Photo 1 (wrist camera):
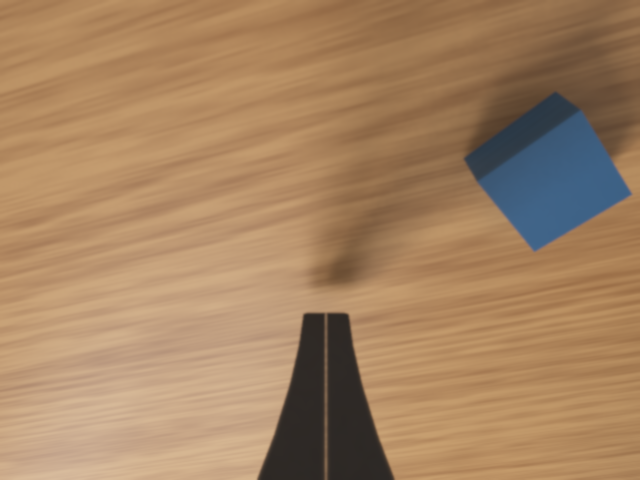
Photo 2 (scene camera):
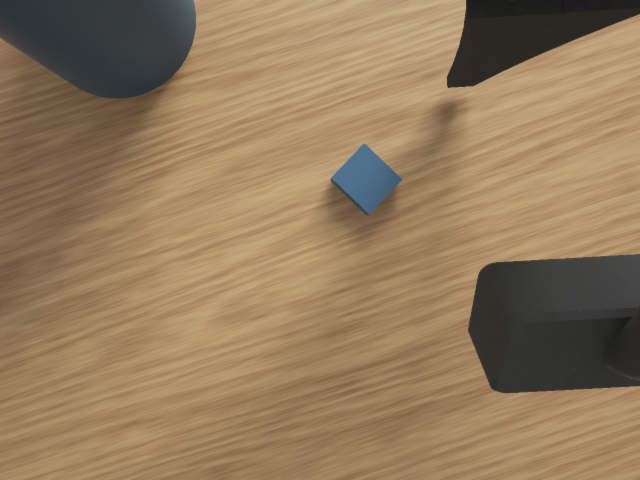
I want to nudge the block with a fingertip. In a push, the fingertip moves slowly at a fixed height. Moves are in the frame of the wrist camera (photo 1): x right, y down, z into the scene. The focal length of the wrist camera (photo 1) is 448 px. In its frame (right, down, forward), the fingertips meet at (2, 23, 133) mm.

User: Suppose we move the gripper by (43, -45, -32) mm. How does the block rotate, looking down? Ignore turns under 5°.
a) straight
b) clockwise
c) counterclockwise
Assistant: b

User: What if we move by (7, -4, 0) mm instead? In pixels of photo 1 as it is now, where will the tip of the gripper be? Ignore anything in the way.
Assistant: (351, 302)

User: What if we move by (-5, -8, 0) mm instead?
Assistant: (310, 289)
